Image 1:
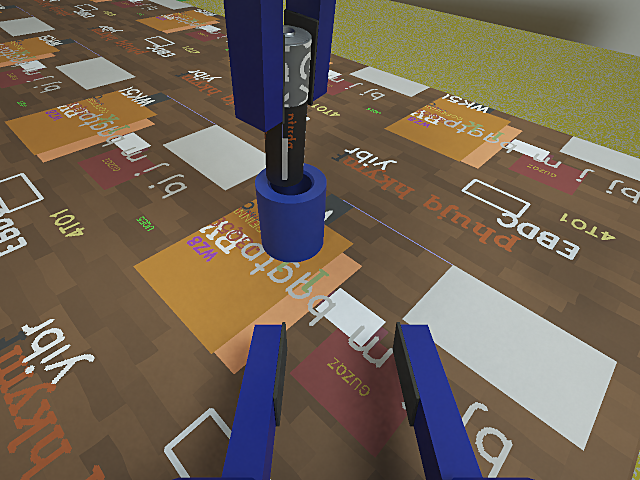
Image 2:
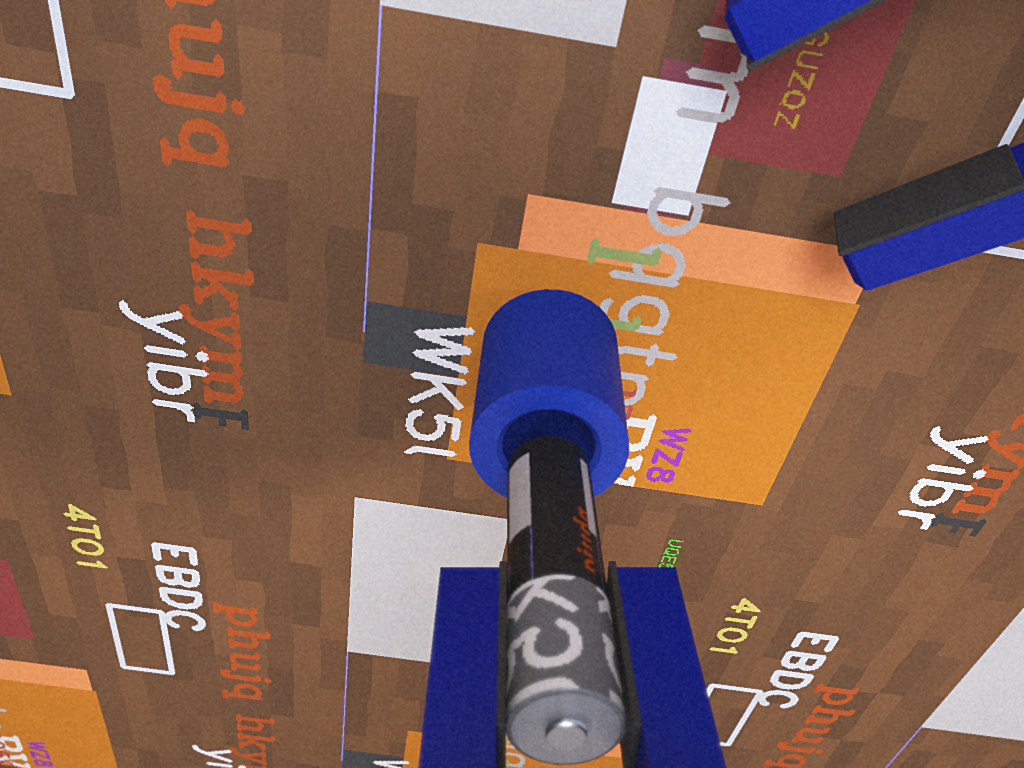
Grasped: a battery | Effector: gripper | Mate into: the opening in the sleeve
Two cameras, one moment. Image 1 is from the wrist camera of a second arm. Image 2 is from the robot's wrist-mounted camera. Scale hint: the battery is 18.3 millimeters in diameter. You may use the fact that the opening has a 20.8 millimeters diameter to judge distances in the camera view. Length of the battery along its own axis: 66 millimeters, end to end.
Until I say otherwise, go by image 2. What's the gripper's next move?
Tilt the battery's rear end 3° to the left and 5° further from the camera, pivoting on its tip. Shift the battery 4 mm nearer to the camera. Then push it straight in.
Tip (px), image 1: (284, 175)
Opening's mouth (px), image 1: (291, 181)
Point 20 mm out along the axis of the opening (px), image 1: (289, 144)
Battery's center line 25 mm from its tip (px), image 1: (285, 131)
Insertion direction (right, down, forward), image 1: [-0.03, 0.71, 0.70]
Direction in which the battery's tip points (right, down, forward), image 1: [-0.08, 0.65, 0.76]
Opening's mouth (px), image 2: (548, 450)
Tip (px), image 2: (548, 469)
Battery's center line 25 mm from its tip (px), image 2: (553, 546)
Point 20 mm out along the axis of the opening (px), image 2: (548, 515)
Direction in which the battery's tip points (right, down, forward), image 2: [0.00, -0.51, 0.86]
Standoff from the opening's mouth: 2 mm
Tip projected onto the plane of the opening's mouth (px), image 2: (548, 463)
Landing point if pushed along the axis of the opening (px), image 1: (284, 178)
